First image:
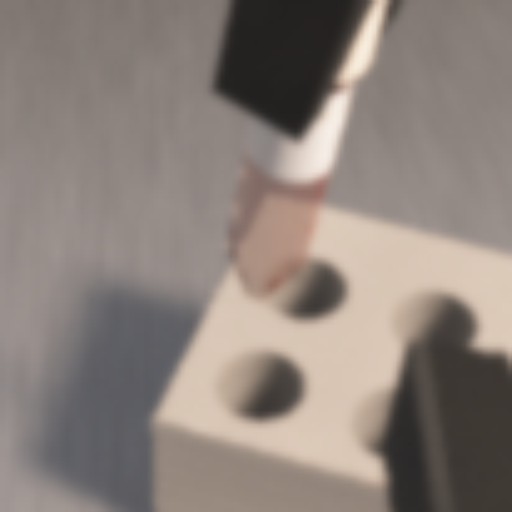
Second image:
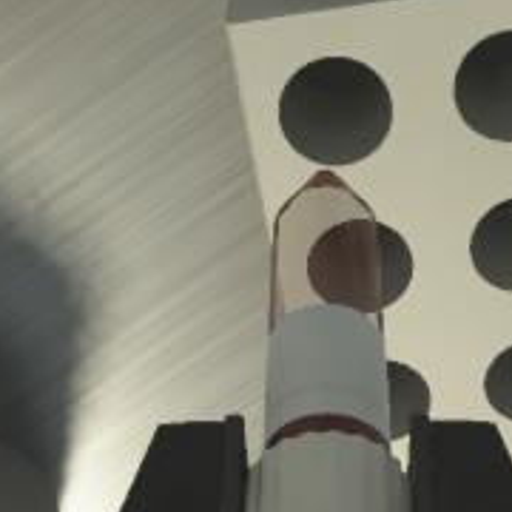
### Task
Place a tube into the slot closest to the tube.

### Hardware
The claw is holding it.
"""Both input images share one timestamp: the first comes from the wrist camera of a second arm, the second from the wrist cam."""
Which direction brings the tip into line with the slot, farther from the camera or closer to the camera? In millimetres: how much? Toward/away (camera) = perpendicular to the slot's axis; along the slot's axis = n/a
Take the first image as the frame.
1.1 mm farther
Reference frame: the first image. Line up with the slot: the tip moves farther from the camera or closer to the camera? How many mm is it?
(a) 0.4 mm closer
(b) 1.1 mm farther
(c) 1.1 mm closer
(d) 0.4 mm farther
b
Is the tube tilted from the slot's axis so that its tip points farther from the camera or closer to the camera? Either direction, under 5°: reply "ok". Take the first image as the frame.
ok
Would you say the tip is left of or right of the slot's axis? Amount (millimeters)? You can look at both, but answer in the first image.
1.3 mm left
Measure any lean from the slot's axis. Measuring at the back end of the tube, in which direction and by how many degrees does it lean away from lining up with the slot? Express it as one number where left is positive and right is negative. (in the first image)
-7°
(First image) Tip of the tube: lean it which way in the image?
Right
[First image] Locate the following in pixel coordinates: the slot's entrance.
[260, 385]
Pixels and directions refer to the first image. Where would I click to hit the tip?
[256, 293]
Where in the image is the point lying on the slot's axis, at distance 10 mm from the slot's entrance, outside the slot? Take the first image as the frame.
[261, 348]
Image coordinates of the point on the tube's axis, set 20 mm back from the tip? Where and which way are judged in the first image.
[275, 214]
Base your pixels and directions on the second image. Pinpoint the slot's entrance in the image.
[335, 112]
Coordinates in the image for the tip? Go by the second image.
[325, 179]
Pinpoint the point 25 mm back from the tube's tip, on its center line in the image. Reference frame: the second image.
[326, 297]
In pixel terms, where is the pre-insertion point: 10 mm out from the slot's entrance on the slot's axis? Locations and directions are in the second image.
[336, 139]
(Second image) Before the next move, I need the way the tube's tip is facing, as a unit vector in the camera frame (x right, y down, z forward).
[-0.02, -0.68, 0.73]
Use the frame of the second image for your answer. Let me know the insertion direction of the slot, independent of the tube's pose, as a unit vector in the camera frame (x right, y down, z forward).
[-0.02, -0.57, 0.82]
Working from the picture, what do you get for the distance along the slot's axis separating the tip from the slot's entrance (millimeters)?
25.1
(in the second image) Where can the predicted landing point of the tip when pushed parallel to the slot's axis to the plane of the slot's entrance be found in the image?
[325, 108]
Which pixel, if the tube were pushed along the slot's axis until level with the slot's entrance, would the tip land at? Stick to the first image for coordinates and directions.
[252, 389]
